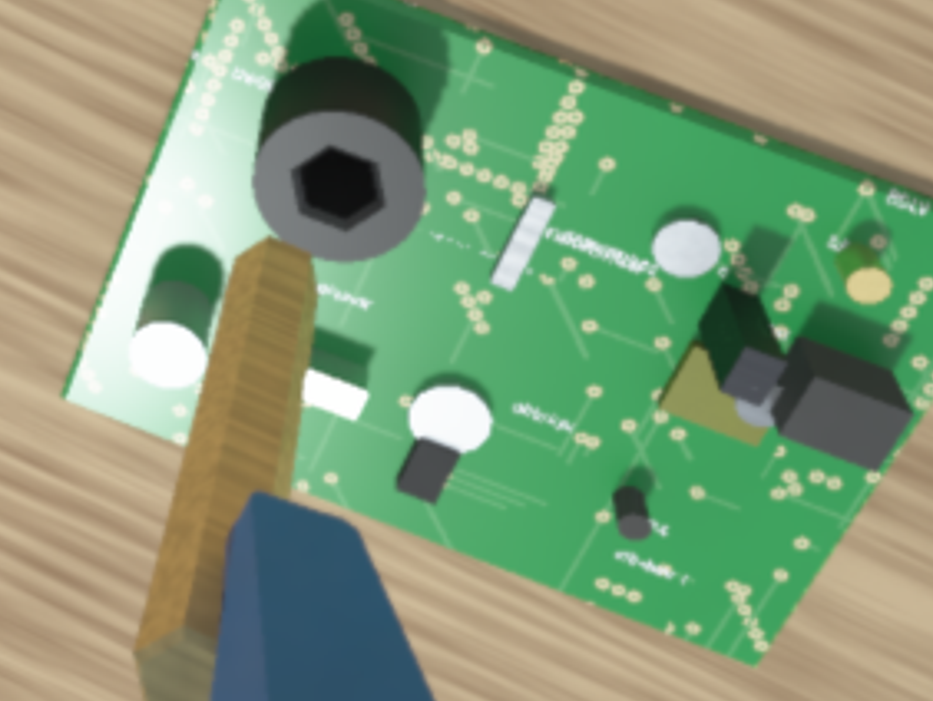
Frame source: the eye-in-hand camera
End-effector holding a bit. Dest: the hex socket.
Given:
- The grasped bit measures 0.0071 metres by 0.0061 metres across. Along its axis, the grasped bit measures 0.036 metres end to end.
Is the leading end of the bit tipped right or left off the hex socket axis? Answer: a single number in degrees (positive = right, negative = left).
2.9
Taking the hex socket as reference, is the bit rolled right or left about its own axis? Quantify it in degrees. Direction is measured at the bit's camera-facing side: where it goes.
0.0 degrees
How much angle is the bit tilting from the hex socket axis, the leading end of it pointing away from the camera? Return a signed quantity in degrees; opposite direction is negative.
3.9
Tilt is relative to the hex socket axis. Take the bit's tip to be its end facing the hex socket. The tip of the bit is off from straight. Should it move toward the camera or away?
toward
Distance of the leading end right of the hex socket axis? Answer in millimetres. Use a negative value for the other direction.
-4.4
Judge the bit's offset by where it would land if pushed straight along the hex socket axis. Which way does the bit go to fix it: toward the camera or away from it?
Away from the camera, 1.0 mm.
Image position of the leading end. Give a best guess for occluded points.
(277, 272)
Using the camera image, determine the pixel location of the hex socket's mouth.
(338, 188)
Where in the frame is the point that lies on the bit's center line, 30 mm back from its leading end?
(212, 594)
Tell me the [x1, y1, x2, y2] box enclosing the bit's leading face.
[241, 239, 312, 305]
